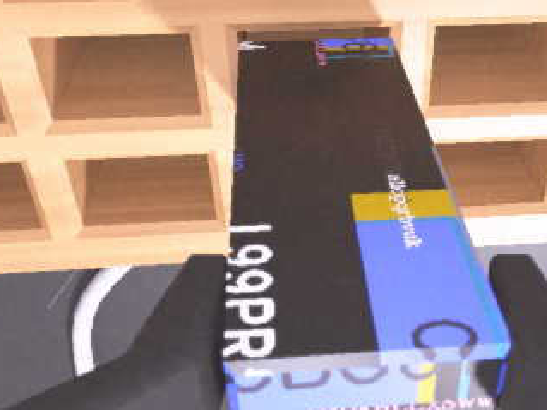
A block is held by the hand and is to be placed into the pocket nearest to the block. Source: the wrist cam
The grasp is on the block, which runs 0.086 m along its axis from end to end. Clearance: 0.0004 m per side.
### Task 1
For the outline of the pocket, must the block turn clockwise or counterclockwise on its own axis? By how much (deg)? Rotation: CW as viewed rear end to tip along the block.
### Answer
0°
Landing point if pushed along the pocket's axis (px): (316, 75)
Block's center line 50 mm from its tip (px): (339, 222)
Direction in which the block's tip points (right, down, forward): [-0.11, -0.66, 0.75]
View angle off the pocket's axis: 23°
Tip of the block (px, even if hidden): (317, 78)
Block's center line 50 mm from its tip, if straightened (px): (340, 222)
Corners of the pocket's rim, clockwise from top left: (236, 35), (392, 30), (389, 112), (244, 117)
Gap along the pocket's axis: 1.5 mm
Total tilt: 0°
